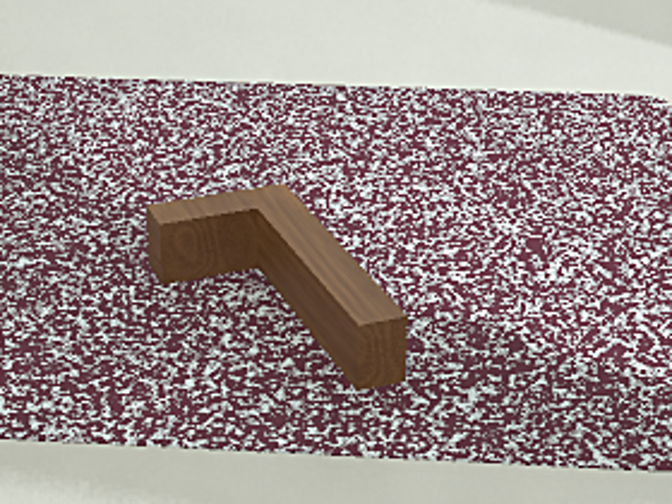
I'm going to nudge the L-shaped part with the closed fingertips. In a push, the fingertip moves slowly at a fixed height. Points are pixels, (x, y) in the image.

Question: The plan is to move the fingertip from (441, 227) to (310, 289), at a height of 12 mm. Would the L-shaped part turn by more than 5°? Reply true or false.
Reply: true

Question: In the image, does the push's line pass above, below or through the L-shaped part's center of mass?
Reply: Below it

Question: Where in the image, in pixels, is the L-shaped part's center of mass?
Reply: (287, 268)

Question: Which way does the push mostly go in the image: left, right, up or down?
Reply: left
